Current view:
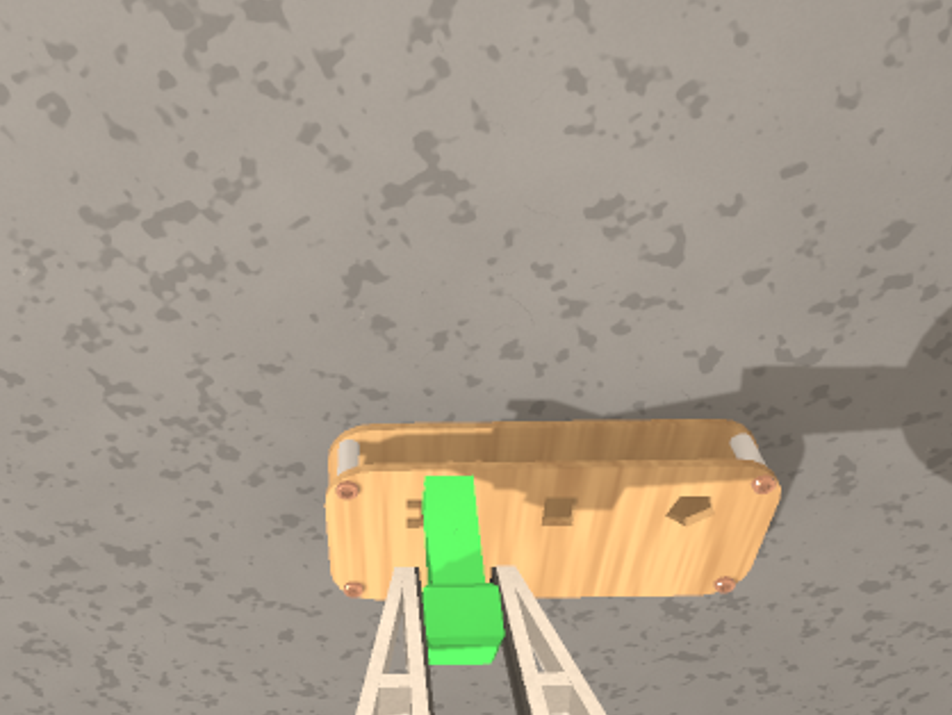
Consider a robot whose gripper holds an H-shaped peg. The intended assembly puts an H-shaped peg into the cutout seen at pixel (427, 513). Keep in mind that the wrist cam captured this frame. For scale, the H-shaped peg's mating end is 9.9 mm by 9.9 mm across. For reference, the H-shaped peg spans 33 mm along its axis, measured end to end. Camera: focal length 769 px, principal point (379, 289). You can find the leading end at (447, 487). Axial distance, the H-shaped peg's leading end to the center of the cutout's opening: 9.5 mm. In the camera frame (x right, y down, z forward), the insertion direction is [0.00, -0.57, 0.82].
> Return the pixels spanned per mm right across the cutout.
4.3
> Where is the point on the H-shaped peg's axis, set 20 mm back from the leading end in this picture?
(455, 582)
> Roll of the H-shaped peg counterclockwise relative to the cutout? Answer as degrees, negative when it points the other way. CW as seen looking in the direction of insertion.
-2
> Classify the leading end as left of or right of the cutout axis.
Right
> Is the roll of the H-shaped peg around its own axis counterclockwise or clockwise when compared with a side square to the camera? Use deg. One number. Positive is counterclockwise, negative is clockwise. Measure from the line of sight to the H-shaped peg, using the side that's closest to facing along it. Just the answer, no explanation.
-7
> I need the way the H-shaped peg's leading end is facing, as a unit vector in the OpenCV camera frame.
[-0.02, -0.75, 0.66]
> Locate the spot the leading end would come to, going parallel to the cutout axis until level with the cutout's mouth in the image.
(443, 453)
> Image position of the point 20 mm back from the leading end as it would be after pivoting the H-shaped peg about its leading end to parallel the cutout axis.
(454, 569)
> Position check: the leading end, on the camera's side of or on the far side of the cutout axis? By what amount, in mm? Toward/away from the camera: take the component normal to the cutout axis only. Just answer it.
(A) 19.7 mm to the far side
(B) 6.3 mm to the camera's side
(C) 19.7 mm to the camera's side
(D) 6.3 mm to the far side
C
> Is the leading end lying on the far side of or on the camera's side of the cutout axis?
Camera's side
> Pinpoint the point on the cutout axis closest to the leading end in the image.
(430, 547)
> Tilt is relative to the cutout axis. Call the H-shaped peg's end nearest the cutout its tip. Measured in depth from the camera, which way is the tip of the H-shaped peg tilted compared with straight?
Toward the camera
